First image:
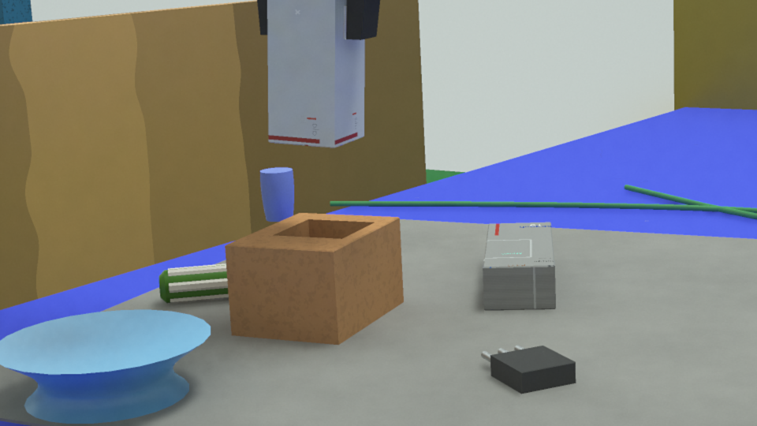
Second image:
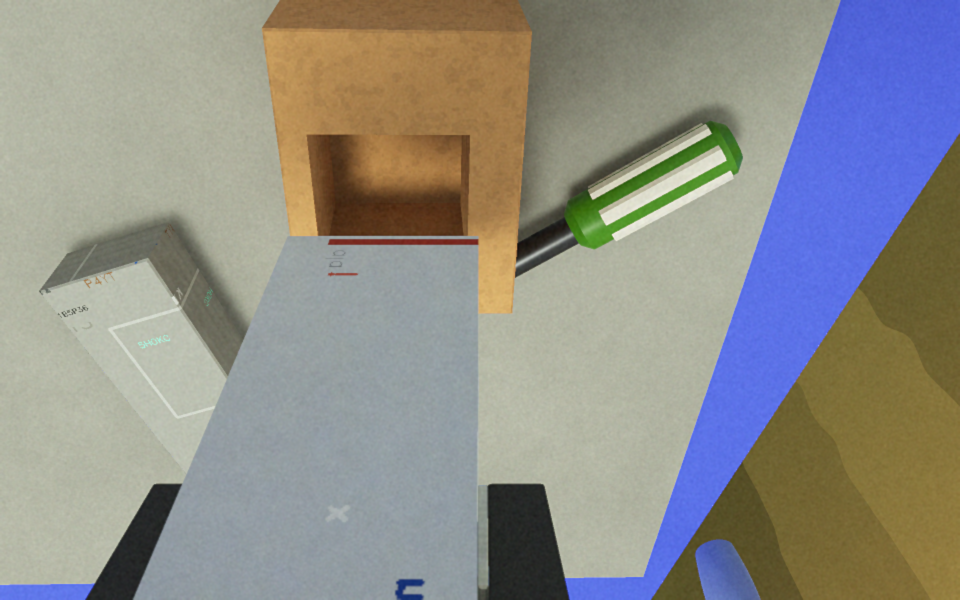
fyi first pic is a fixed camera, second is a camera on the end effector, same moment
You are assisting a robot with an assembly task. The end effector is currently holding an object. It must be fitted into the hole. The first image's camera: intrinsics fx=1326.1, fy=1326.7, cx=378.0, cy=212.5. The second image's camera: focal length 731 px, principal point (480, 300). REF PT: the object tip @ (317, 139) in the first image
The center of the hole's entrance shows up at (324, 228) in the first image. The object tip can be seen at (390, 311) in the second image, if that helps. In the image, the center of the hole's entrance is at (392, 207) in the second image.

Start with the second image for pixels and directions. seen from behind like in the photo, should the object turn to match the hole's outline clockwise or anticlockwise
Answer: clockwise
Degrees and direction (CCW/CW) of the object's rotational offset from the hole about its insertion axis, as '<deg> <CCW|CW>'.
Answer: 2 CCW
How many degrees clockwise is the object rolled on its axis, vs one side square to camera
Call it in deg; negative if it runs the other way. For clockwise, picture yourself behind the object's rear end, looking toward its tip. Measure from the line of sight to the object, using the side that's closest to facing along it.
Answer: -12
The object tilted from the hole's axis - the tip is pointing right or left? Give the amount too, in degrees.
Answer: 4° right
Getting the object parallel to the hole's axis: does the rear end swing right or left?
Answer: Right
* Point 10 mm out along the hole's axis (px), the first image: (323, 208)
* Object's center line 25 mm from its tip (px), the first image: (317, 87)
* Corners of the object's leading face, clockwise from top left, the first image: (270, 142), (300, 132), (362, 137), (334, 148)
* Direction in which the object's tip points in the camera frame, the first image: [-0.01, 0.97, 0.23]
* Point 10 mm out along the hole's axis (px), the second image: (390, 227)
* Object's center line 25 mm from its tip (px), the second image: (374, 400)
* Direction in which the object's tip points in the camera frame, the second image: [0.00, -0.58, 0.82]
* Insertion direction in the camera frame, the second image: [-0.07, -0.58, 0.81]
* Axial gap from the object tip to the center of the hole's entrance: 44 mm
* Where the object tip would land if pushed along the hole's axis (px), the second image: (396, 205)
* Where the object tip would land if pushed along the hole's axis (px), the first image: (322, 228)
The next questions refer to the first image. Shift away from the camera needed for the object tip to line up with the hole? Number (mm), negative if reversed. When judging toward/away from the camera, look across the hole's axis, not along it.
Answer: 0
